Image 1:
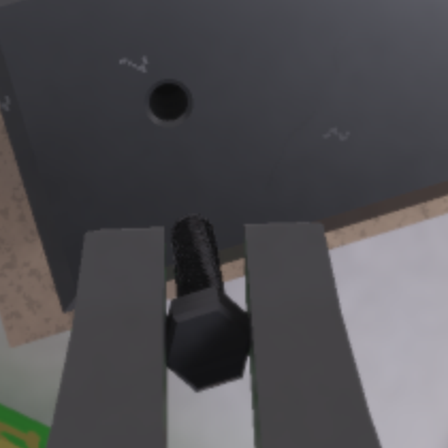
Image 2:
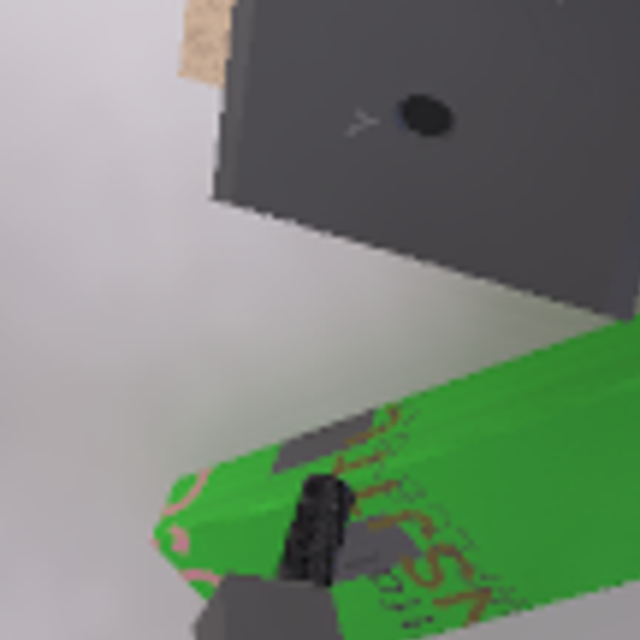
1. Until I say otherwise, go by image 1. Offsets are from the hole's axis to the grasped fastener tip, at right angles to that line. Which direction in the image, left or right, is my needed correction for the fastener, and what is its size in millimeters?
Left, 0.7 mm
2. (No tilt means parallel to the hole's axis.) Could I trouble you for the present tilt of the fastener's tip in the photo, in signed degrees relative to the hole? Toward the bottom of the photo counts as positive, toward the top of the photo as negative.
-2°
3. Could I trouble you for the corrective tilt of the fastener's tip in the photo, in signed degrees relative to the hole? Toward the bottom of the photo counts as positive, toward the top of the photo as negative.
+2°
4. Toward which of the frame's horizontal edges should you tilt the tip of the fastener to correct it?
Toward the bottom edge
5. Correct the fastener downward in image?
No
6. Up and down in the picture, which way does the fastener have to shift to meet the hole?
Up
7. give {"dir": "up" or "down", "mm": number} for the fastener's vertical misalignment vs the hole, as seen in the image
{"dir": "down", "mm": 2.0}
